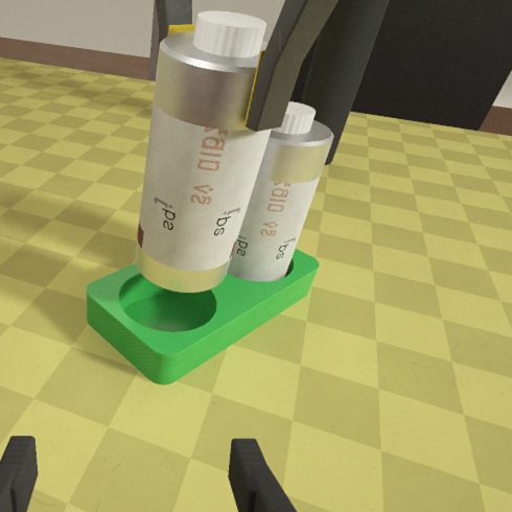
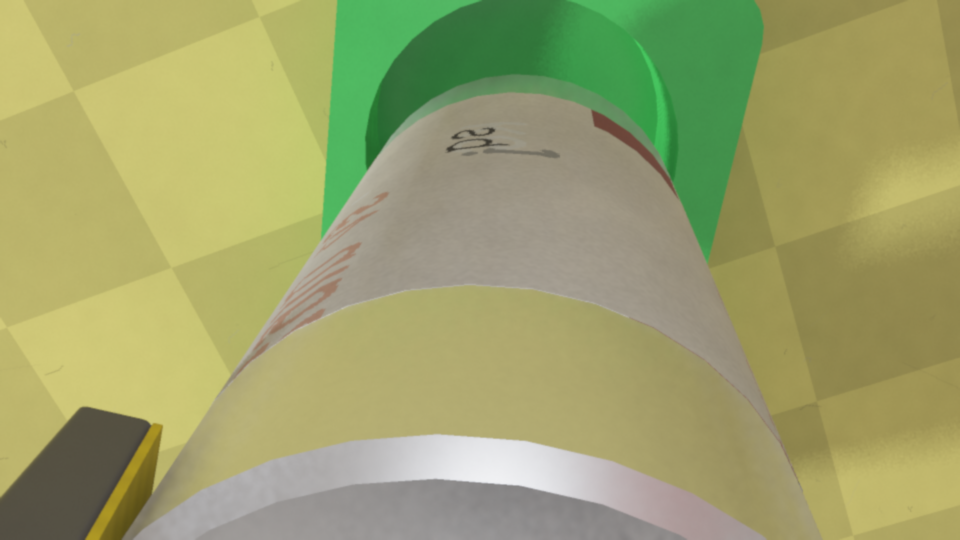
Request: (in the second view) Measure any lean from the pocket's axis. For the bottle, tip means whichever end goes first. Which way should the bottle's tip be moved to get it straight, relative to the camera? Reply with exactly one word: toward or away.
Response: toward
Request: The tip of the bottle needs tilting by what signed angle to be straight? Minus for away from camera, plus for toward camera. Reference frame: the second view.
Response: +2.3°
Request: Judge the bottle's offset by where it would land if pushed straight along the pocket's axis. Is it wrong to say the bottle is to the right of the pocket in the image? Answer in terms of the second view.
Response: Yes
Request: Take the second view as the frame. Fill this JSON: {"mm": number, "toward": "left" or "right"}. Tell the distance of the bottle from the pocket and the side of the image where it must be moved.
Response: {"mm": 2.6, "toward": "right"}
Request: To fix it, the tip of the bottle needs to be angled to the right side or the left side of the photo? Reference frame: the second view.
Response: It needs to be angled to the left side.
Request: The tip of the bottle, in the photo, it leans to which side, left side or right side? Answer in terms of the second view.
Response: right
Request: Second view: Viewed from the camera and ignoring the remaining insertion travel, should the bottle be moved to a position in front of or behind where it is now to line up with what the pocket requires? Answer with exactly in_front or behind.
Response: in_front
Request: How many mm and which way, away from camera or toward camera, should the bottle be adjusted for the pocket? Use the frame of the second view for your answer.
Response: 7.3 mm toward the camera.
